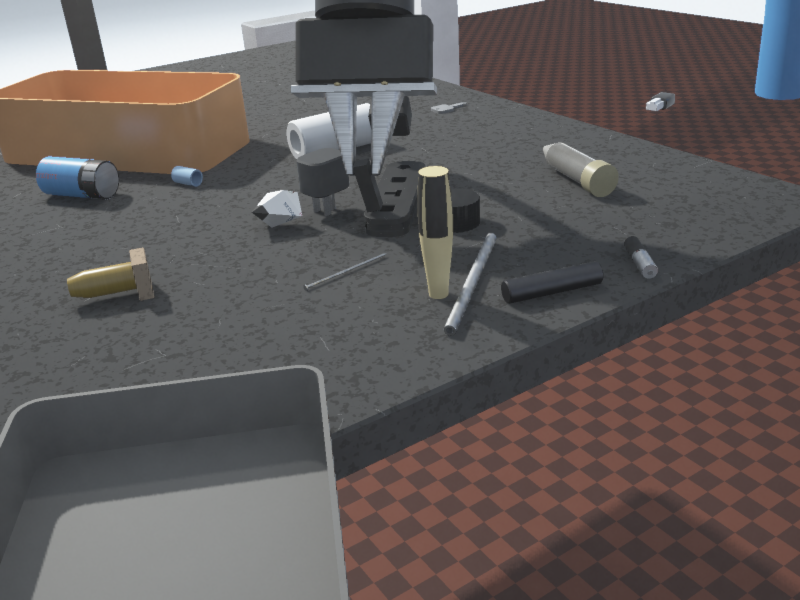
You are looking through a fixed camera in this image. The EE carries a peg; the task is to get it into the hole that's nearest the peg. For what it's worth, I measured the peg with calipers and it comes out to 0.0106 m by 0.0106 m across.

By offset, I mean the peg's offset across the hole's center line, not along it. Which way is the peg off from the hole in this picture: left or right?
left
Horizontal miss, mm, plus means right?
-8.2 mm
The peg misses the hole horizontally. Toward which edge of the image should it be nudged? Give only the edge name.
right
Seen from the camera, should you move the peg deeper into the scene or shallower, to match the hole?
Deeper
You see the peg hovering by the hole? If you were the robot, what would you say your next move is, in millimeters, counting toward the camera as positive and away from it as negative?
-6.2 mm
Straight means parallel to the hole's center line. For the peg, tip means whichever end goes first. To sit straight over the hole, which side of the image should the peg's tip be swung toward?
Left
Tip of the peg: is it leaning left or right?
Right.
